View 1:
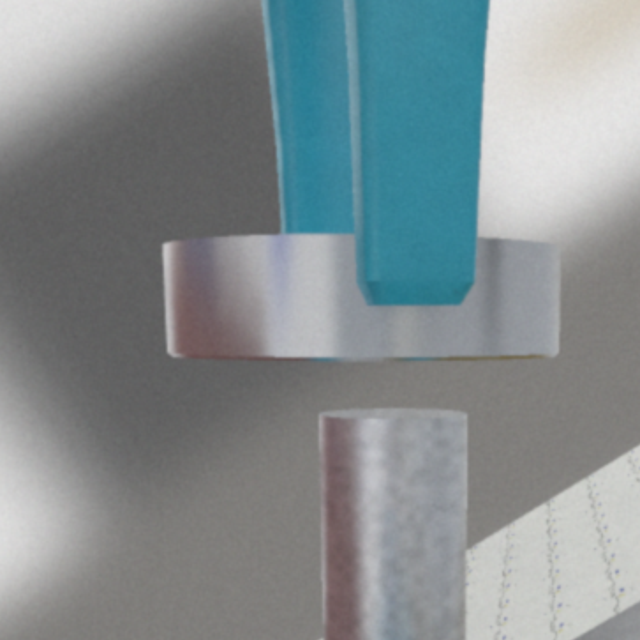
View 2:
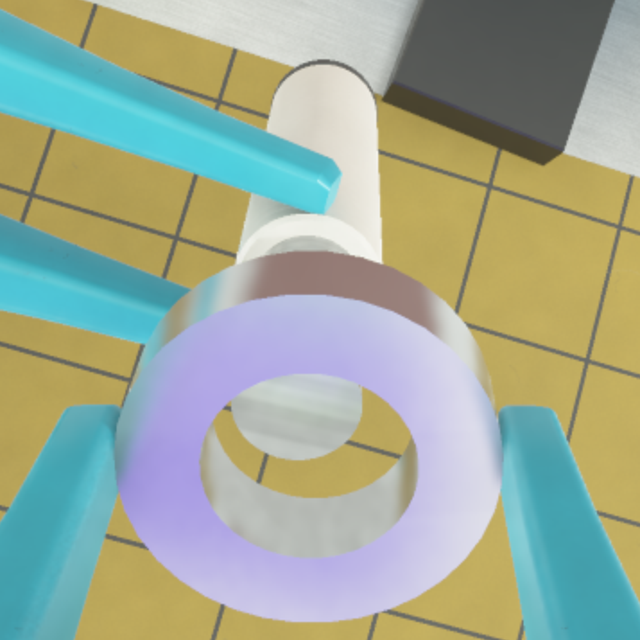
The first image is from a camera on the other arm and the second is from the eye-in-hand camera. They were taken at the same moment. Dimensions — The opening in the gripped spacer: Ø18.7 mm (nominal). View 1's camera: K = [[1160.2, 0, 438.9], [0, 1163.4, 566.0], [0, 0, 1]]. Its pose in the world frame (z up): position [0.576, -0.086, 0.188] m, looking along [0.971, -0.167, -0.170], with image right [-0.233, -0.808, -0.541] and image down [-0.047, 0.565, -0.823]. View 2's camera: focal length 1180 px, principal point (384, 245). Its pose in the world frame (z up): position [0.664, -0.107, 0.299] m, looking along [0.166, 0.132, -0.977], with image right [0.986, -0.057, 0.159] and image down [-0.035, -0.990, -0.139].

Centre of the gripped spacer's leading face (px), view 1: (365, 355)
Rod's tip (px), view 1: (393, 413)
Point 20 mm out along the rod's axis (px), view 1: (391, 168)
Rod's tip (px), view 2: (296, 404)
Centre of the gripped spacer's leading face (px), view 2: (313, 413)
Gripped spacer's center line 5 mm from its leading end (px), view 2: (311, 444)
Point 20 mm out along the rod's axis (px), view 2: (284, 534)
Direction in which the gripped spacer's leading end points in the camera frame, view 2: [-0.01, -0.40, 0.91]
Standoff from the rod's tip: 5 mm
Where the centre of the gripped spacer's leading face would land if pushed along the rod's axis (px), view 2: (315, 386)
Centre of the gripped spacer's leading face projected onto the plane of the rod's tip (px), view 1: (366, 412)
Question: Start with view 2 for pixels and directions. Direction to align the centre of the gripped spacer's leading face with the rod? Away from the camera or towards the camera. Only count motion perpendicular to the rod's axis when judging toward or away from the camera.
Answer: Away
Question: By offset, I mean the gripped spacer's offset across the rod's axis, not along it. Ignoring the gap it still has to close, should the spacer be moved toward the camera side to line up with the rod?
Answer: No
